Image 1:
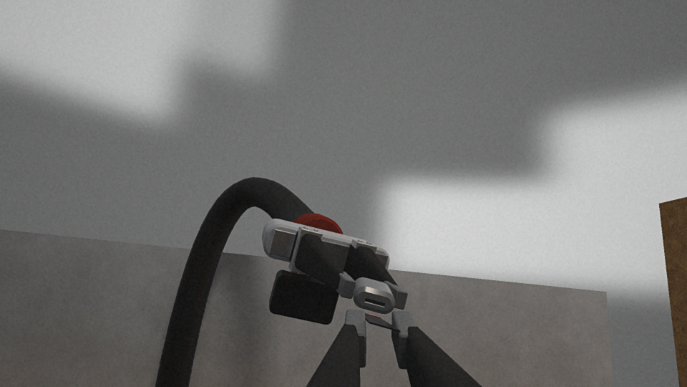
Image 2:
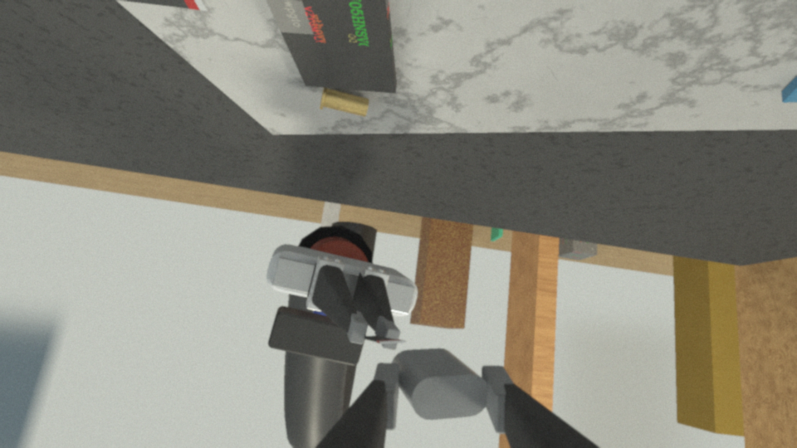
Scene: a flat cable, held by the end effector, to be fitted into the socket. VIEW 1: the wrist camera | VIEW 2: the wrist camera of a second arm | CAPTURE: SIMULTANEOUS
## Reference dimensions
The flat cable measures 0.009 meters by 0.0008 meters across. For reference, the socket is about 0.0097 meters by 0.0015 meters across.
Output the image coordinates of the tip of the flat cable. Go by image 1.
[368, 314]
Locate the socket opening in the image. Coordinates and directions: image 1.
[375, 302]
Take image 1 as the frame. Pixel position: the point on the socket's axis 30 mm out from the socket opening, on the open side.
[379, 320]
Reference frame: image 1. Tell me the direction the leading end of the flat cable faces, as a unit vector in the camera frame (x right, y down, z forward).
[-0.02, 0.24, 0.97]
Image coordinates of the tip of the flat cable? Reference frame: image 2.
[393, 342]
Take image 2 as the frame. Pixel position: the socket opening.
[423, 362]
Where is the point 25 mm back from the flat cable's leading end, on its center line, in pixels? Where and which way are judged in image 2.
[380, 339]
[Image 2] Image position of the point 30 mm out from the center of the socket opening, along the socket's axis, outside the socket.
[401, 338]
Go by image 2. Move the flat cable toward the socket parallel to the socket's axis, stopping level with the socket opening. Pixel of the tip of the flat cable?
[409, 361]
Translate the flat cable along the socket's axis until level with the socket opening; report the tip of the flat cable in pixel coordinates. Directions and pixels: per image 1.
[366, 301]
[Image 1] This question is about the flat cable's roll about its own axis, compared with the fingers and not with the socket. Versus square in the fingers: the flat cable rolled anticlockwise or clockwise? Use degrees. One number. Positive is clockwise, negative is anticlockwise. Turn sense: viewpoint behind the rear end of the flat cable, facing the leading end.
14
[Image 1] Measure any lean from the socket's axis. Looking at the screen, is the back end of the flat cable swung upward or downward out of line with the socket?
upward
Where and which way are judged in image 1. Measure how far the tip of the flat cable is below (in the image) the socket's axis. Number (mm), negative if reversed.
-1
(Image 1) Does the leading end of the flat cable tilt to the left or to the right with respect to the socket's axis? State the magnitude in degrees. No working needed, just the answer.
2° left
